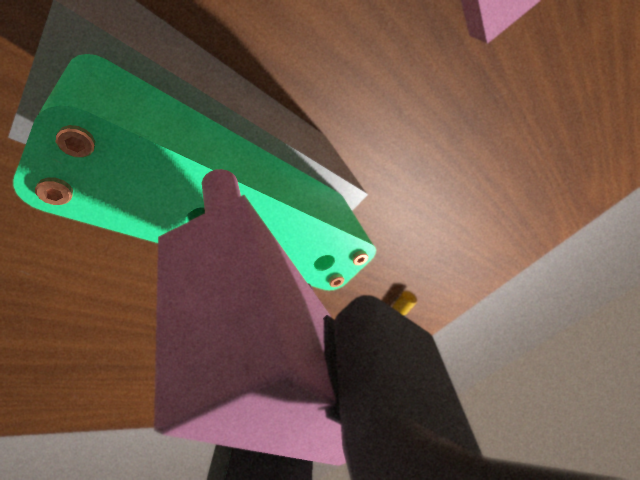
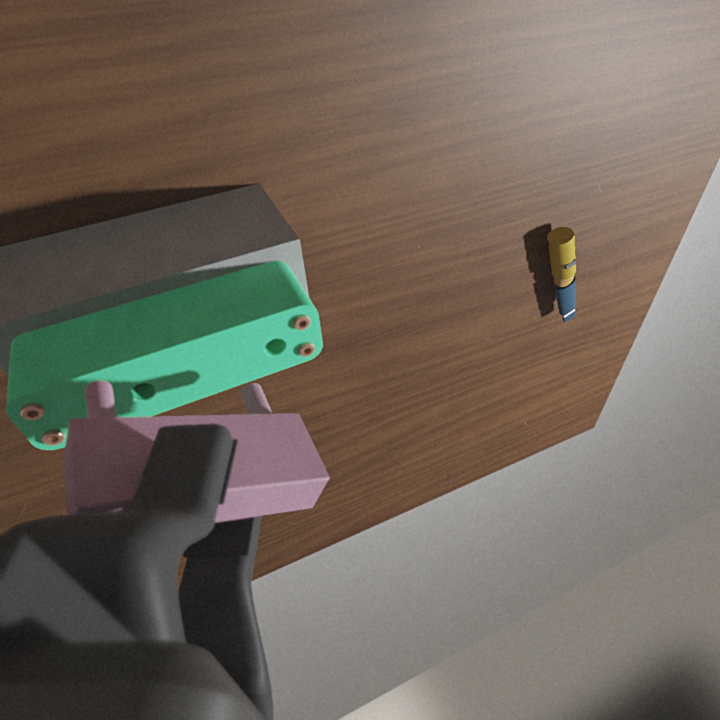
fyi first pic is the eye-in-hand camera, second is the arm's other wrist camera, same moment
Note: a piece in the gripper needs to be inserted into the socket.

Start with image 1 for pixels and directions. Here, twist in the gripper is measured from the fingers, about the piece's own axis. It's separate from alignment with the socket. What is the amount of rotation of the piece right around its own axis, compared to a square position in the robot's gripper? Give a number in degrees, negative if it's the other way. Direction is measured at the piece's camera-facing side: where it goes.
29.1
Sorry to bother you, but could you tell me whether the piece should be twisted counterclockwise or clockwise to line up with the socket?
Counterclockwise
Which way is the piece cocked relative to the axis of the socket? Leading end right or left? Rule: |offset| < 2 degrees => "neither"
neither
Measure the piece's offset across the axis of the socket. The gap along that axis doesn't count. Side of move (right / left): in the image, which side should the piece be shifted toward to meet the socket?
Right
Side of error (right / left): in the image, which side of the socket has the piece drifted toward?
Left
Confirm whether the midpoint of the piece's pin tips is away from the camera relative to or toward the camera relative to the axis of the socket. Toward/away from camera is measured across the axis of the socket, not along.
toward
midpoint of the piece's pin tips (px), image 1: (268, 246)
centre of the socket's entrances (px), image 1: (272, 244)
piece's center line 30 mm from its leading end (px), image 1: (309, 388)
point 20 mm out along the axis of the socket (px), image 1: (292, 308)
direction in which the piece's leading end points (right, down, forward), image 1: [-0.30, -0.69, 0.65]
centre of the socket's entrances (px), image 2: (211, 369)
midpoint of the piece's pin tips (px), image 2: (180, 388)
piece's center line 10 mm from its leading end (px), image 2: (188, 416)
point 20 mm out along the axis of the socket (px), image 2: (228, 418)
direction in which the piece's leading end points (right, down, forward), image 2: [-0.43, -0.63, 0.65]
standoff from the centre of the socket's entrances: 10.5 mm
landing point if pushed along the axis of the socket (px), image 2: (174, 362)
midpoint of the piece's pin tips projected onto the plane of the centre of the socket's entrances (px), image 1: (258, 214)
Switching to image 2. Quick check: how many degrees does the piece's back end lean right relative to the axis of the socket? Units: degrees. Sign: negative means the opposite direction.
0.4
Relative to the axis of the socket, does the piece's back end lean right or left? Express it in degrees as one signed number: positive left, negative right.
-0.4
